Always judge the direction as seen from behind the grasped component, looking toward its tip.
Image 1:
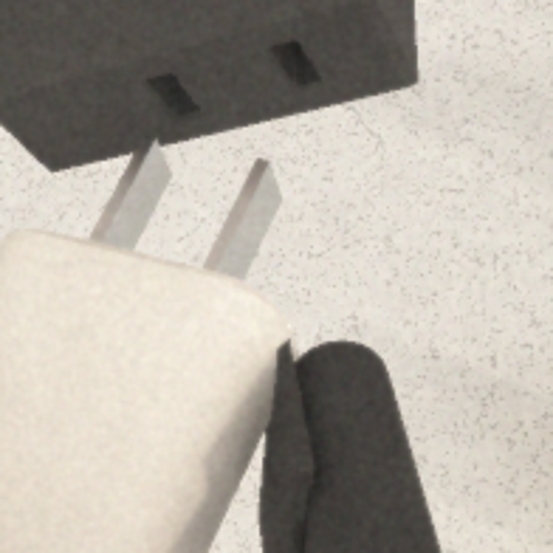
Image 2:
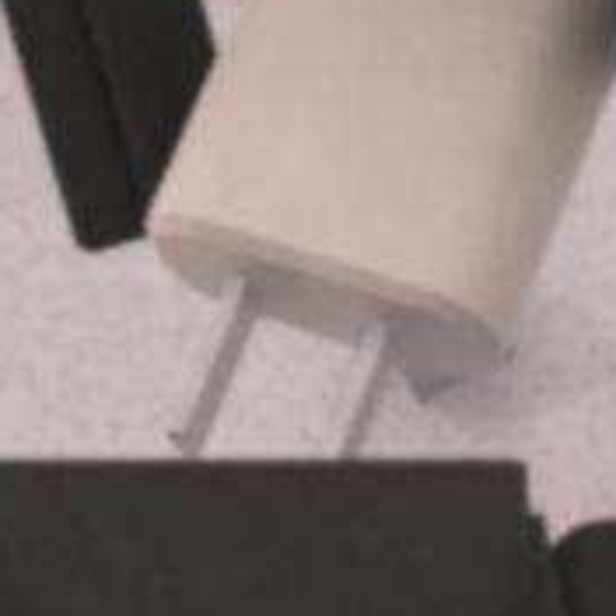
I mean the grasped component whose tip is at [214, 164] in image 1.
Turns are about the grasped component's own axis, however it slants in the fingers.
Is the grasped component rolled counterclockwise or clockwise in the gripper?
counterclockwise
